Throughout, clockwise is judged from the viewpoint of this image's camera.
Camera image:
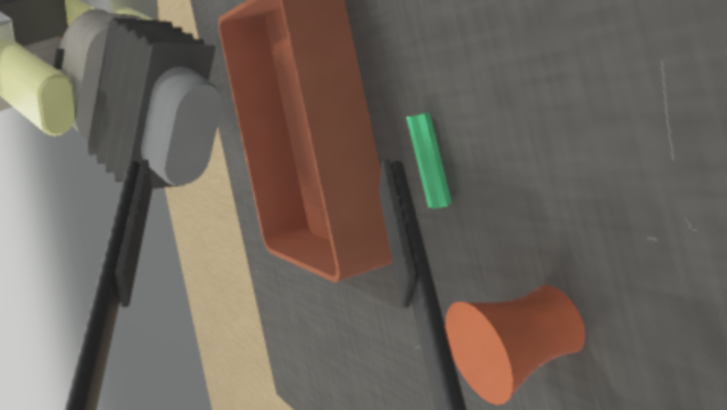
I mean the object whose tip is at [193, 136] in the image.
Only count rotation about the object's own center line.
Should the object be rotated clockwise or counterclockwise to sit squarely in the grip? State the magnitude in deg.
counterclockwise, 17°
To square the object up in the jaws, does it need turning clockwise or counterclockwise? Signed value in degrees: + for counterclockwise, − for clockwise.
17
